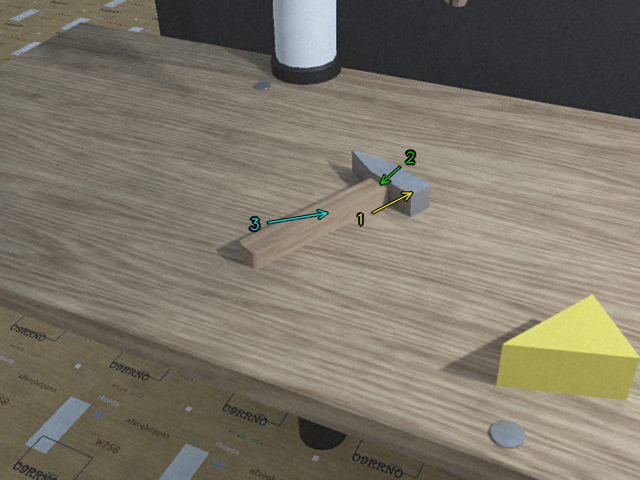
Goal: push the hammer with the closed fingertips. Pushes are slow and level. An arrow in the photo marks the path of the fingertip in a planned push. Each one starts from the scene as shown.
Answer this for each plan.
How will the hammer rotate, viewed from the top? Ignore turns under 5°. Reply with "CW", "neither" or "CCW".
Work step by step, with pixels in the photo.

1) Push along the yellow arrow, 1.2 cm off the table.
Center of mass: [384, 187]
Path: [372, 212] to [411, 193]
Looking along the push, its line passes 2.4 cm right of the center of mass.
Pushing on the right turns it counterclockwise.
Answer: CCW

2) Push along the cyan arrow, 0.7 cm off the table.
Center of mass: [384, 187]
Path: [268, 222] to [326, 213]
Looking along the push, its line passes 2.0 cm right of the center of mass.
Pushing on the right turns it counterclockwise.
Answer: CCW
